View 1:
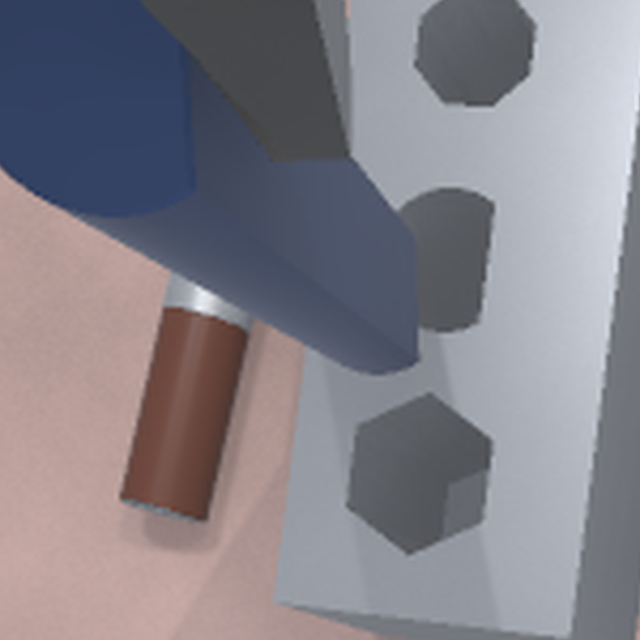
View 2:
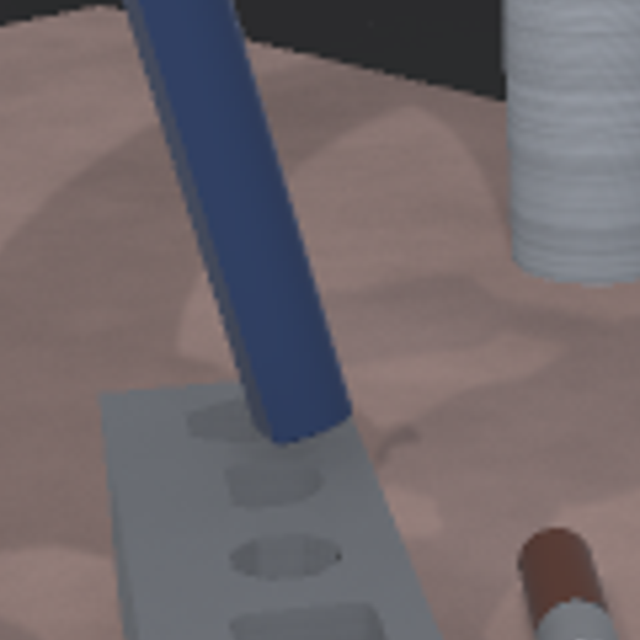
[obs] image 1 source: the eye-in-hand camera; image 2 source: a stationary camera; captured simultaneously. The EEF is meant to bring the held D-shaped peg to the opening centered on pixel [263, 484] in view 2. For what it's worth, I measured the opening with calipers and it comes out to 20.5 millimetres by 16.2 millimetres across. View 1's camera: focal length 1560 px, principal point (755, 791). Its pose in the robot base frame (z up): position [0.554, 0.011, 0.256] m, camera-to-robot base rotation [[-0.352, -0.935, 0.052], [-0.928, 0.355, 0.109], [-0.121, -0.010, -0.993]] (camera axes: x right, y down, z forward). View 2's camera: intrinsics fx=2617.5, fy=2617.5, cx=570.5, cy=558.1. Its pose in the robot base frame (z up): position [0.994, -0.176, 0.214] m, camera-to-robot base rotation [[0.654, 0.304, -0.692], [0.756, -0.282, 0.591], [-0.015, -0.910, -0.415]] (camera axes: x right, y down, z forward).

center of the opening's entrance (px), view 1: (447, 259)
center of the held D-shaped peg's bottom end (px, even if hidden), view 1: (375, 299)
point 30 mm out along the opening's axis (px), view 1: (369, 174)
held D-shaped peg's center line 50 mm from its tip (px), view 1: (295, 230)
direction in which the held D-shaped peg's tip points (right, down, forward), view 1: [-0.07, -0.16, 0.98]
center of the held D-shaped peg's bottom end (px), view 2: (297, 427)
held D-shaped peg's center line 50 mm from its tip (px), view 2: (211, 144)
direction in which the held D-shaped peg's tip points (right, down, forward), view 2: [0.25, 0.92, 0.31]
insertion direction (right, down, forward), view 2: [0.02, 0.91, 0.41]
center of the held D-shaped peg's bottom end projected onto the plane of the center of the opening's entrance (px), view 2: (299, 461)
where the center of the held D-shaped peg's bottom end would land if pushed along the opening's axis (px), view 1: (391, 314)
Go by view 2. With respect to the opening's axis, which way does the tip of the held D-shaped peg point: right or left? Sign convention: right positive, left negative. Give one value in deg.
12.8
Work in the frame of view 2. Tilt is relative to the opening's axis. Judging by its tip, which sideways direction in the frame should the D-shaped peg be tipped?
Left
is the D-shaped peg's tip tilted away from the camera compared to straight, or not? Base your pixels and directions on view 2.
no
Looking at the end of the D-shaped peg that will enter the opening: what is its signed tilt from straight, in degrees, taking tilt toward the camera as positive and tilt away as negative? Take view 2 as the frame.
7.4°
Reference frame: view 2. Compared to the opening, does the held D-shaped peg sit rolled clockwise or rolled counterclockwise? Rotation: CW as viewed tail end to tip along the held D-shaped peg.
counterclockwise
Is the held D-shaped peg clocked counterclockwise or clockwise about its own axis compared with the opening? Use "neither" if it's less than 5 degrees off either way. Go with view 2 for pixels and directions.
counterclockwise
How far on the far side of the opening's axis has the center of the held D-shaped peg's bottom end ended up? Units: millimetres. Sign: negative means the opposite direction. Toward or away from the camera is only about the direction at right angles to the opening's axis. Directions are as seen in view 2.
9.0
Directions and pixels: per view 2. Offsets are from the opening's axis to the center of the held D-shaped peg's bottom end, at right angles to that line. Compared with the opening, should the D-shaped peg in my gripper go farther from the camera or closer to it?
It should go closer to the camera.
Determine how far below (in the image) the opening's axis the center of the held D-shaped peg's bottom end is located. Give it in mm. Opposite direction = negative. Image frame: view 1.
7.3
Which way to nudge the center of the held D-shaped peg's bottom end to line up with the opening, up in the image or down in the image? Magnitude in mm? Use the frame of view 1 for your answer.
up, 7.3 mm
